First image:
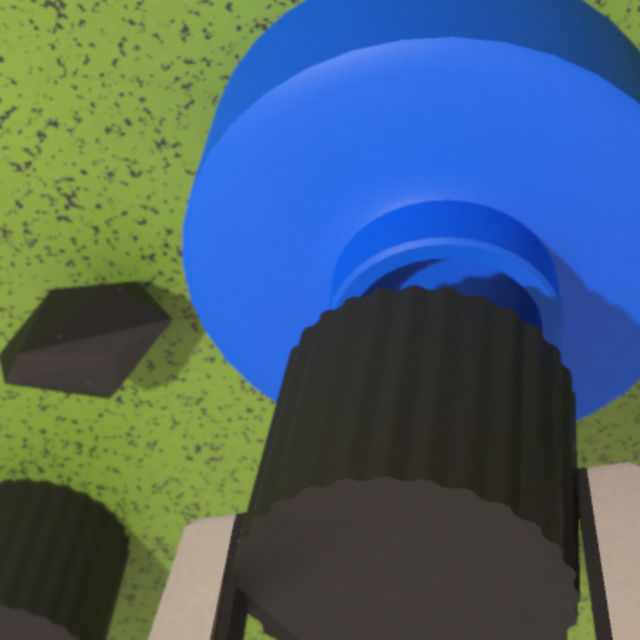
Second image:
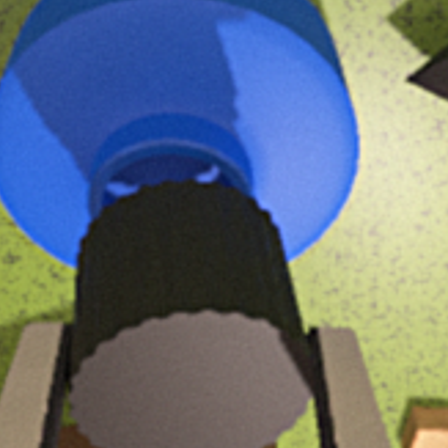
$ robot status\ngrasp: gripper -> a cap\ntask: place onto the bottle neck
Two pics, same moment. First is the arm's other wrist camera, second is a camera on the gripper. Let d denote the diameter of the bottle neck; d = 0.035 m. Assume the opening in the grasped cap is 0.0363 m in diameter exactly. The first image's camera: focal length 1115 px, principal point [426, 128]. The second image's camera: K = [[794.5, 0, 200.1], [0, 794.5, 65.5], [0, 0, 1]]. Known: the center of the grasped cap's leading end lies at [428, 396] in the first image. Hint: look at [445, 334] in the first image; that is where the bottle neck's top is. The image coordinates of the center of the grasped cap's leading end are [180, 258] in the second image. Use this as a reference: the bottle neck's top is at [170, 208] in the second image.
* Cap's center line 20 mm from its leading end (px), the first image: [414, 518]
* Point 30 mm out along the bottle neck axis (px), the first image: [448, 500]
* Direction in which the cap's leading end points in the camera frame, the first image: [0.09, -0.54, 0.83]
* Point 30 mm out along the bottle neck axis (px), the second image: [165, 326]
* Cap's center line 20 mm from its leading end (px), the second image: [188, 343]
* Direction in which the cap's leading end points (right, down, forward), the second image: [-0.09, -0.53, 0.84]
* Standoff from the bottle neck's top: 12.8 mm
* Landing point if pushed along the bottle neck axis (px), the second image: [182, 212]
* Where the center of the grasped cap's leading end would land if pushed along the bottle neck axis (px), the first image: [428, 332]

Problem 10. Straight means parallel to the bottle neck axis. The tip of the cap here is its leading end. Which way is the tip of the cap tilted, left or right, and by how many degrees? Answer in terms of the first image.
Right, 5 degrees

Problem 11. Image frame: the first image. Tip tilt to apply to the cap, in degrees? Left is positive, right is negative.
+5°

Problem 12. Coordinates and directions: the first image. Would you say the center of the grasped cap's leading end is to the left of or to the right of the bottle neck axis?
Left

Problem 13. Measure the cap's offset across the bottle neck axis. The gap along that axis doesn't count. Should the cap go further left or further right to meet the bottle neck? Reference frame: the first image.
right

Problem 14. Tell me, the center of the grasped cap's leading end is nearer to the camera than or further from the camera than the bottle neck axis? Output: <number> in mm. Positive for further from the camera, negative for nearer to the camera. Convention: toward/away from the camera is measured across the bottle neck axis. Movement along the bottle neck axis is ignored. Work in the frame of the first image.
-0.5

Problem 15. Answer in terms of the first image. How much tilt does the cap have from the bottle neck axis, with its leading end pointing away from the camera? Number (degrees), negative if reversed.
-1

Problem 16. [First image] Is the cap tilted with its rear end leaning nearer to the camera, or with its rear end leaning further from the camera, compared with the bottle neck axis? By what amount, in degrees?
1 degree further
